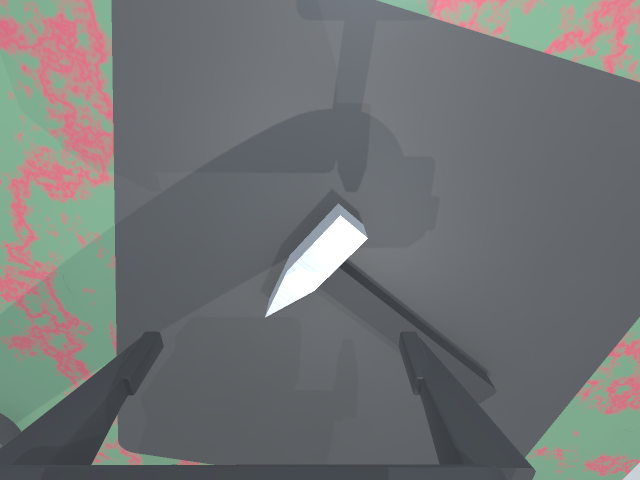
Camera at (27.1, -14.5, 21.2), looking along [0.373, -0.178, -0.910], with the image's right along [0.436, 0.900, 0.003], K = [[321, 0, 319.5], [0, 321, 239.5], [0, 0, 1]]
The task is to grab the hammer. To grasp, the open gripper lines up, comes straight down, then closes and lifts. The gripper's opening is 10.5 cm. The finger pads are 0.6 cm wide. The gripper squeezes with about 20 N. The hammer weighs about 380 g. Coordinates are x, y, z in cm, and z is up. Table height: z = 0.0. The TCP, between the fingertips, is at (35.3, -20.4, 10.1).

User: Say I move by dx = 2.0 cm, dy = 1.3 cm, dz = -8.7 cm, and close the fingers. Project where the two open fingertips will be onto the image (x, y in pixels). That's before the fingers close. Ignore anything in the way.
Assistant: (249, 268) and (397, 268)

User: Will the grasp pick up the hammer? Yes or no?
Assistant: Yes
